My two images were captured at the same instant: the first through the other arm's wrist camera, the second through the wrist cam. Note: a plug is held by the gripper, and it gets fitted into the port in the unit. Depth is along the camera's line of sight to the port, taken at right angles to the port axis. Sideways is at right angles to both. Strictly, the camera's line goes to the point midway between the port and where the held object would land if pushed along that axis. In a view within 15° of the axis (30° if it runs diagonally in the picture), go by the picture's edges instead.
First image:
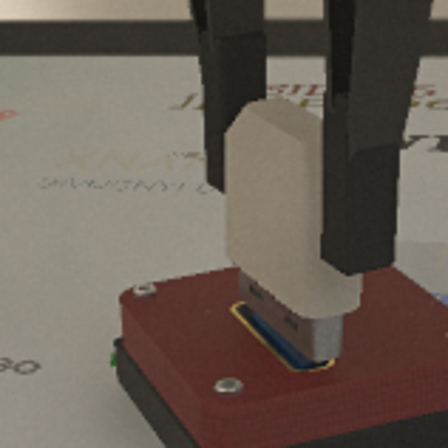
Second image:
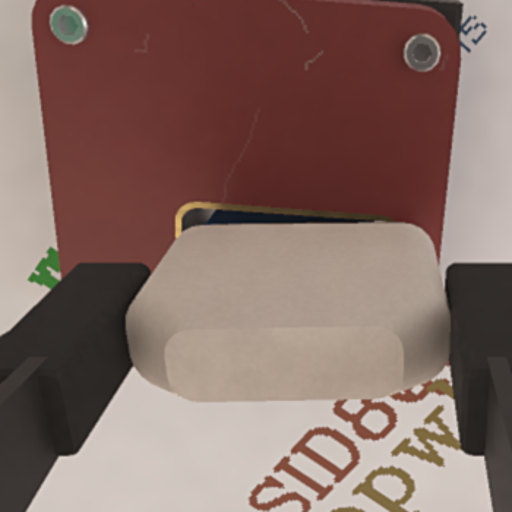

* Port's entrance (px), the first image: (280, 334)
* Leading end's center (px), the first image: (288, 325)
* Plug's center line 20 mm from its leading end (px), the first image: (291, 221)
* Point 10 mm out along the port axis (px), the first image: (280, 284)
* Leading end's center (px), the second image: (309, 244)
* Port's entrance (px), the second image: (289, 237)
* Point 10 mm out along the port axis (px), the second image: (280, 261)
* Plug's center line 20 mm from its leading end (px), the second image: (298, 297)
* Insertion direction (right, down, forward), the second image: [0.00, -0.42, 0.91]
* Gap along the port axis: 3 mm
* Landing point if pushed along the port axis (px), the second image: (311, 237)
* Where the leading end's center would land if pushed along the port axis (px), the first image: (288, 340)

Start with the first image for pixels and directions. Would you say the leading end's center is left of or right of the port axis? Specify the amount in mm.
2 mm right

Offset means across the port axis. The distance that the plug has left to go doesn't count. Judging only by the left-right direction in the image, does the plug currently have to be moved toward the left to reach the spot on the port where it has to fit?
Yes

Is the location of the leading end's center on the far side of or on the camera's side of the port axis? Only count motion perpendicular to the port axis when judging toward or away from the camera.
Camera's side

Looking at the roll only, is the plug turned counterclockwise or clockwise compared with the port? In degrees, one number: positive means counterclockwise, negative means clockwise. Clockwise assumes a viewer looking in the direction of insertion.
4

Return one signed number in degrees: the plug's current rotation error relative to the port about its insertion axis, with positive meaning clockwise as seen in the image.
-4

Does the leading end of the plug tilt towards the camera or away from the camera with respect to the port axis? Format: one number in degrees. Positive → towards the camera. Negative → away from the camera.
-1
